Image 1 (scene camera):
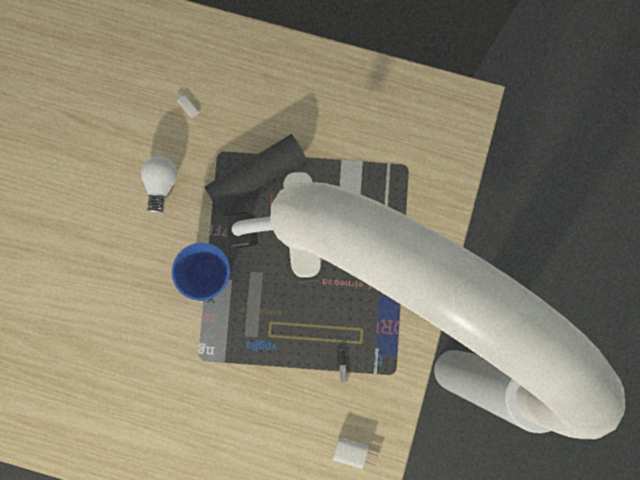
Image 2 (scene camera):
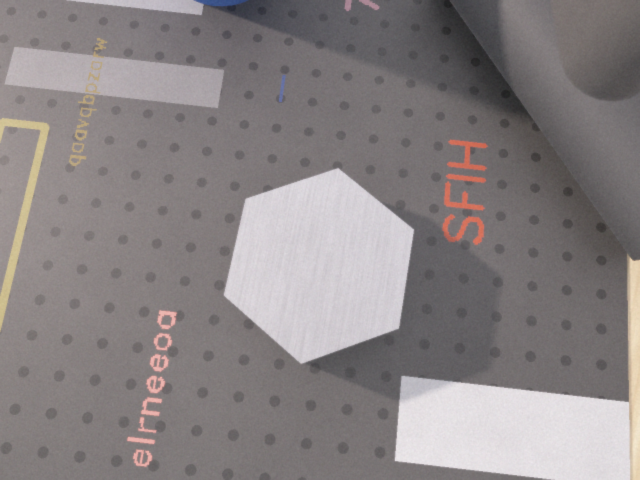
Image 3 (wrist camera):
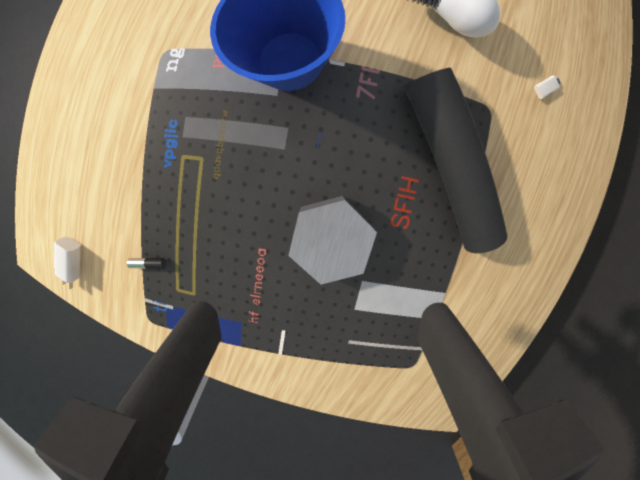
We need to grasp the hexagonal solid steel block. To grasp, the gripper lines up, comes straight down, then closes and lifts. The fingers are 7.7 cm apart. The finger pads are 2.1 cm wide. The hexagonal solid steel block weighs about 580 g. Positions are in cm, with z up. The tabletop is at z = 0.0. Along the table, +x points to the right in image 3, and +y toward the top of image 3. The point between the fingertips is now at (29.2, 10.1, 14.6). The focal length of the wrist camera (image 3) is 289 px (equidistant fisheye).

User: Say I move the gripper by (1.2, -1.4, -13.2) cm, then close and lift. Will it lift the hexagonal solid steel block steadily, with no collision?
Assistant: Yes.

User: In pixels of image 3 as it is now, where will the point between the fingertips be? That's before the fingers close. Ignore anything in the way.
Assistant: (334, 248)
